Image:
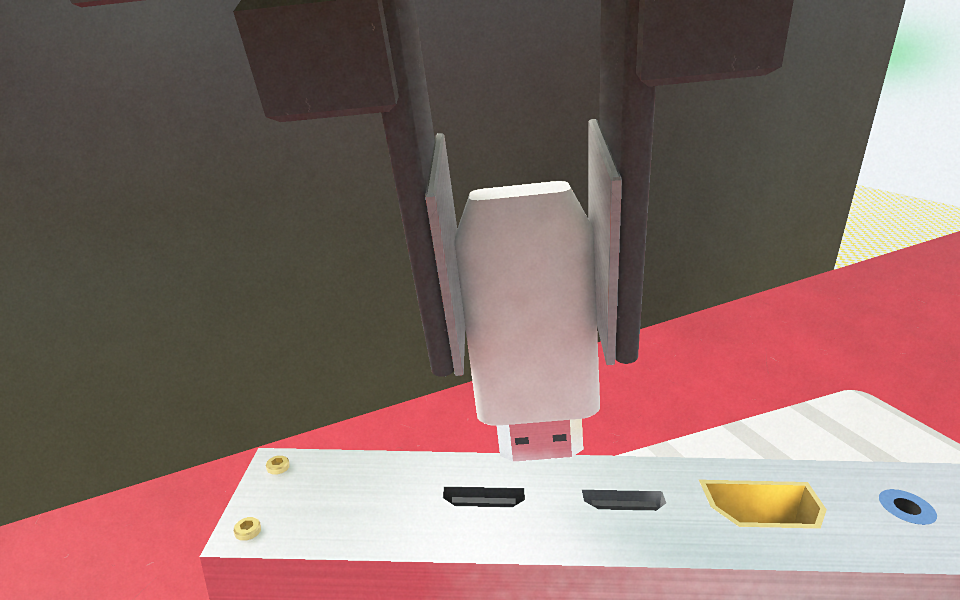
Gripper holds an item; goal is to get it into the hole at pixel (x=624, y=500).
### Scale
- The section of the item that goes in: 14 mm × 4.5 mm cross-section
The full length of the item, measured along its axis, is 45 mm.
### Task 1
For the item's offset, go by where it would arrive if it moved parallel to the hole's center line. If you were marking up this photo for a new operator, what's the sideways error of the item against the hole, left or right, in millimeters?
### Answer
Left, 15 mm
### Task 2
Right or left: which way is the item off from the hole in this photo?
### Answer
It's off to the left.
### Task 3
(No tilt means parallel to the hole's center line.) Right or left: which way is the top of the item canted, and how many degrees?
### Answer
Left, 7 degrees
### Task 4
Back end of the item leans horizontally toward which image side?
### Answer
Left
